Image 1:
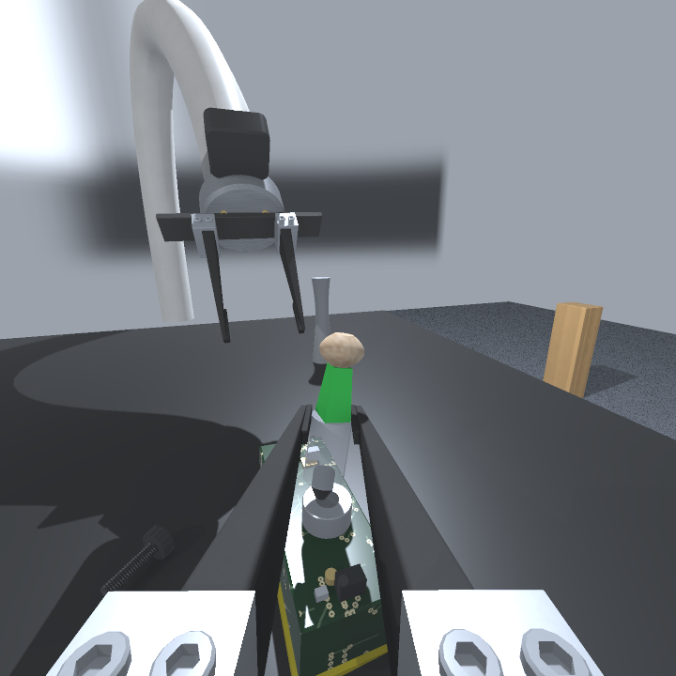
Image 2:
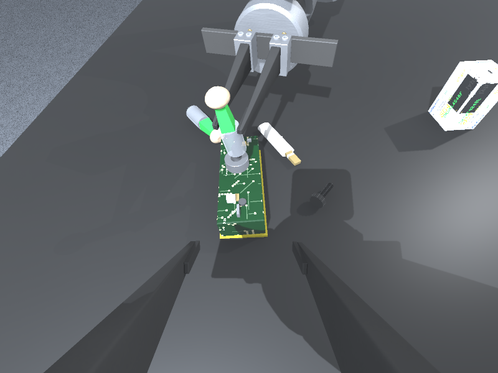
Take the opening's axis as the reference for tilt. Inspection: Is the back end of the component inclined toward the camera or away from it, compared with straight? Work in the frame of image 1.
The back end is inclined 6° away from the camera.
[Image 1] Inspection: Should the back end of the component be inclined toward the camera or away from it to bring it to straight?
The back end should be inclined 6° toward the camera.
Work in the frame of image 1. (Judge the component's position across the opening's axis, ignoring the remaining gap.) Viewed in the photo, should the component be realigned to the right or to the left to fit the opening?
Right
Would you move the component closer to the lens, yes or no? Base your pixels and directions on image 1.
No
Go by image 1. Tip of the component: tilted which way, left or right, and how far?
5° to the left
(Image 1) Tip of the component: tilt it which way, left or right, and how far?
5° to the right
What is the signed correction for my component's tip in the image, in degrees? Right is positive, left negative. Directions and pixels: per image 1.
5°
